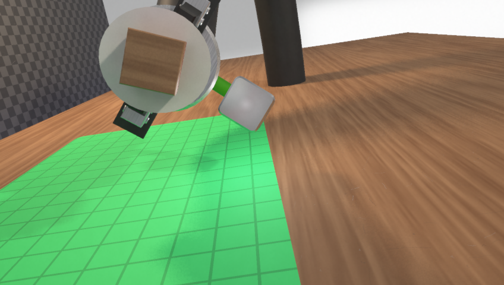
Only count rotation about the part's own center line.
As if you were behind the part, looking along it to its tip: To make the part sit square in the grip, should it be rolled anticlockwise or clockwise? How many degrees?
18° anticlockwise

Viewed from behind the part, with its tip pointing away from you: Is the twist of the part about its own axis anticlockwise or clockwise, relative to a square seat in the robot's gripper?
clockwise

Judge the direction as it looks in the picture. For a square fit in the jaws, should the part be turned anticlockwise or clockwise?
clockwise

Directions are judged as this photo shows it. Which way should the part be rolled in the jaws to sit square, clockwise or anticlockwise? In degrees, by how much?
18° clockwise
